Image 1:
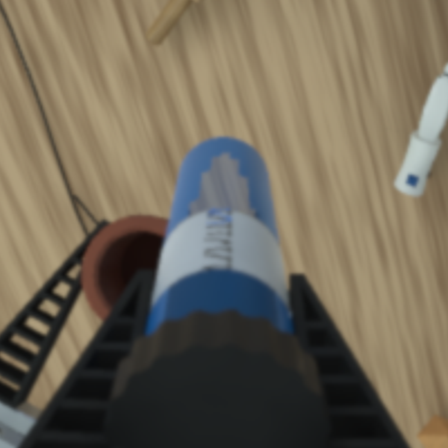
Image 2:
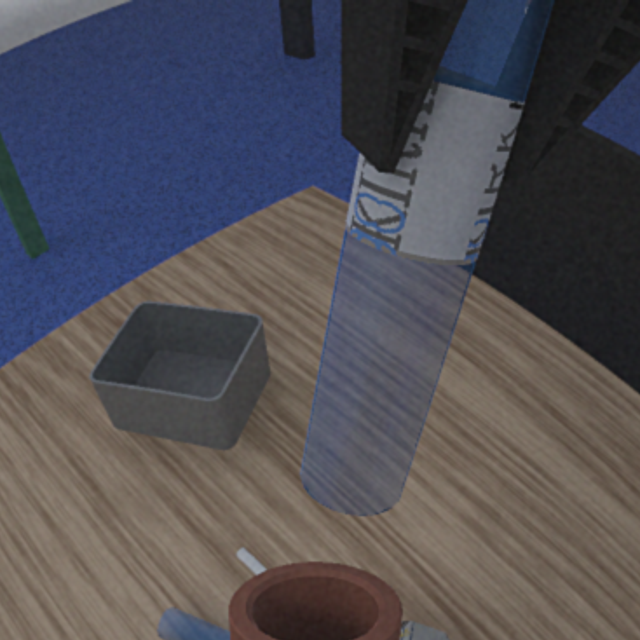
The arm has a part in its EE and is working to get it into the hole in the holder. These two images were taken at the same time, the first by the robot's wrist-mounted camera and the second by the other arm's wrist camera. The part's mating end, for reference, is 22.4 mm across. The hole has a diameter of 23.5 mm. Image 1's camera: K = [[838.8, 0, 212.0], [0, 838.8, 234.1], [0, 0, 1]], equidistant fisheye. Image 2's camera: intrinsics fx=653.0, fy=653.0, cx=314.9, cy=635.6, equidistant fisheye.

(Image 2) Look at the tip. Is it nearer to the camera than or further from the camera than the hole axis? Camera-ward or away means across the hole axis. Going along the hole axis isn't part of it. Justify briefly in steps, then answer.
Tip at (350,483), hole at (315,603)
Gap along the axis ≈ 10.7 mm
Pushed straight in, it lands at (349,527)
Its miss has a component of 76.6 px further from the camera
Scale that way ≈ 2.43 px/mm
Offset = 76.6 / 2.43 = 31.5 mm
Answer: further

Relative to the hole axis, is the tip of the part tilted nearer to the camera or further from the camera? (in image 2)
further

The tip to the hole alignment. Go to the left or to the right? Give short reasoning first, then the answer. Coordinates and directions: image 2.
Tip at (350,483), hole at (315,603)
Gap along the axis ≈ 10.7 mm
Pushed straight in, it lands at (349,527)
Its miss has a component of 32.7 px to the right
Scale that way ≈ 4.91 px/mm
Offset = 32.7 / 4.91 = 6.7 mm
Answer: left

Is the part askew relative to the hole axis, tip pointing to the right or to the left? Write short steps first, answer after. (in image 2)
Tip at (350,483)
50 mm back along its center line: (403,271)
If it were straight, that would be at (355,249)
The difference has a component of 43.6 px to the right
At about 5.54 px/mm, that's 43.6 / 5.54 = 7.9 mm
Its rear end leans asin(7.9 / 50) = 9° that way, so its tip points to the left
Answer: left

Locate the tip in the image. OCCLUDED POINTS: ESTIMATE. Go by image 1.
(223,179)

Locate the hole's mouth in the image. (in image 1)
(141,275)

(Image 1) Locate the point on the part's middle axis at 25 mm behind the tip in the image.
(222,211)

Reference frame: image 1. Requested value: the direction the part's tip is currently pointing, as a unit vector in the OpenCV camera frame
[0.02, -0.34, 0.94]

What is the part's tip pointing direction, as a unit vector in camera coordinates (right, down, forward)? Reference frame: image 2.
[-0.15, 0.58, 0.80]

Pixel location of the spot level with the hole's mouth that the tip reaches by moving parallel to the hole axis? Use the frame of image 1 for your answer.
(223,182)
